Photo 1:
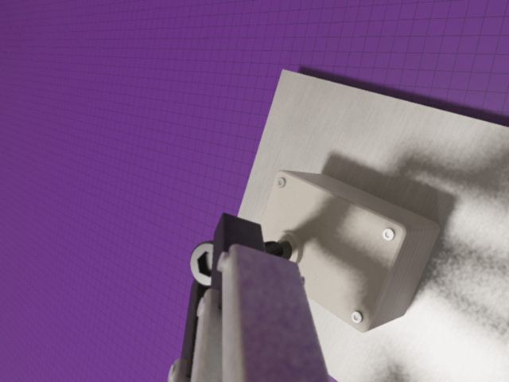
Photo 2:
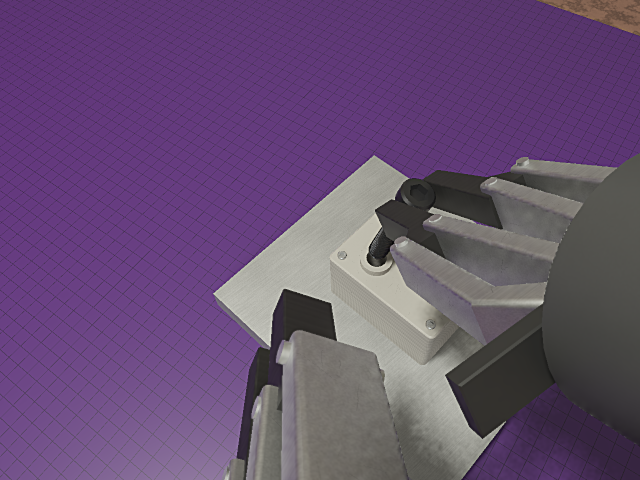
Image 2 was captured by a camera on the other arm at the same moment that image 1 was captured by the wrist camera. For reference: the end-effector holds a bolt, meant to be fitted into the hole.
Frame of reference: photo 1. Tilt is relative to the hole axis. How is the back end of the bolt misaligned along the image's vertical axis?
Tilted down

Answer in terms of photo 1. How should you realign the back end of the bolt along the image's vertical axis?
Tilt it up

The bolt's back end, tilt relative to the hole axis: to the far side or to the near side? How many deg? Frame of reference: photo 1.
Near side, 16°

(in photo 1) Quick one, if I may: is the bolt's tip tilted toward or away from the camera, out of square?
Away
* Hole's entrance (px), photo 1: (283, 250)
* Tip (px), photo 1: (273, 251)
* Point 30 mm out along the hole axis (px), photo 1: (237, 255)
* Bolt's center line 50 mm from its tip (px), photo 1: (215, 262)
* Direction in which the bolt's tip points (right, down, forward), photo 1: [0.45, 0.07, 0.89]
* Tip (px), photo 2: (377, 251)
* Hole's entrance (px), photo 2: (376, 258)
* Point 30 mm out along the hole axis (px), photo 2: (379, 224)
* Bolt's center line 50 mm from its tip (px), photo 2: (414, 198)
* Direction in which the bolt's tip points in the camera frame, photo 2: [-0.22, 0.45, 0.86]
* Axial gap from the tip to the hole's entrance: 6.8 mm
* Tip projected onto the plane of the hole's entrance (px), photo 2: (376, 258)
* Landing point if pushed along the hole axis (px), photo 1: (283, 250)
